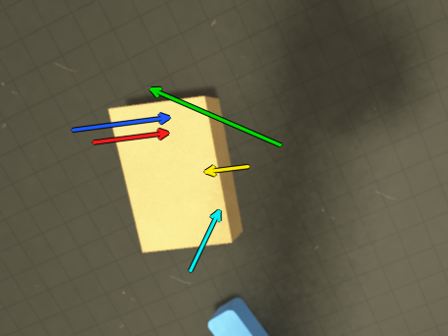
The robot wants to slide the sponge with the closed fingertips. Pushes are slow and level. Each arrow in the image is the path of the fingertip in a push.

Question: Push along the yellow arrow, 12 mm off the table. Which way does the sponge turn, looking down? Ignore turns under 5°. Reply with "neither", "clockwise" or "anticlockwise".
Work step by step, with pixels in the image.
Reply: The push goes from [248, 166] to [206, 171].
In the image, it goes mostly left.
The center of mass is at [181, 174].
The push's line passes through the center of mass.
Pushing left, through the center of mass, slides it with almost no turn.
Answer: neither
